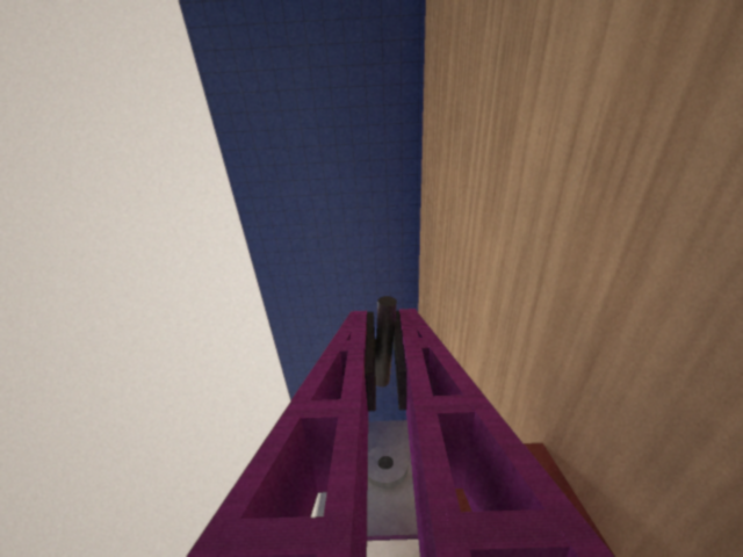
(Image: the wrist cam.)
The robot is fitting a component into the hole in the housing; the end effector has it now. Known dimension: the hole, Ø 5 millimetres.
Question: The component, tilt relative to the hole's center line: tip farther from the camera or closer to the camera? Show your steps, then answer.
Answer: If it were straight, the component would be seen about 55° from end-on
It's seen about 43° from end-on
Its tail end leans 55 - 43 = 12° closer to the camera, so its tip points farther from the camera
Final answer: Farther

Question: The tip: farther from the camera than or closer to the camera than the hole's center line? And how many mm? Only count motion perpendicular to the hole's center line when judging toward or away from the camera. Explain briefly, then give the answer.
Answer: Tip at (381, 380), hole at (385, 462)
Gap along the axis ≈ 28.5 mm
Pushed straight in, it lands at (385, 459)
Its miss has a component of 3.3 px farther from the camera
Scale that way ≈ 2.73 px/mm
Offset = 3.3 / 2.73 = 1.2 mm
Final answer: 1.2 mm farther

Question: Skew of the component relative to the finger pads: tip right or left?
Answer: Left

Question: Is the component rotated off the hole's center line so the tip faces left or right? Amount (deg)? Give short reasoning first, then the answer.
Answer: Tip at (381, 380)
20 mm back along its center line: (385, 325)
If it were straight, that would be at (378, 316)
The difference has a component of 6.6 px right
At about 3.8 px/mm, that's 6.6 / 3.8 = 1.7 mm
Its tail end leans asin(1.7 / 20) = 5° that way, so its tip points left
Final answer: 5 deg left

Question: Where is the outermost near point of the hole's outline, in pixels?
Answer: (386, 469)

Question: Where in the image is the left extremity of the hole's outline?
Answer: (377, 462)

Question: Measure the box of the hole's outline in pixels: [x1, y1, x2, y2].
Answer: [377, 455, 393, 469]

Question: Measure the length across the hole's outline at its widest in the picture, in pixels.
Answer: 16

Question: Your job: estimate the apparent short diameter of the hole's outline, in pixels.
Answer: 14

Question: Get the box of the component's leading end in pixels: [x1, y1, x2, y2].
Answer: [373, 374, 389, 387]

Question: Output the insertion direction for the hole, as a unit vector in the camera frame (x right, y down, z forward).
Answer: [0.05, 0.96, 0.28]

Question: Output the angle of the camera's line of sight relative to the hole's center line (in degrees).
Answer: 43

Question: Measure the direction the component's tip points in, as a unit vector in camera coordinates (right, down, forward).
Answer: [-0.05, 0.87, 0.48]

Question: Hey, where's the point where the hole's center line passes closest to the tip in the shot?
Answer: (381, 383)
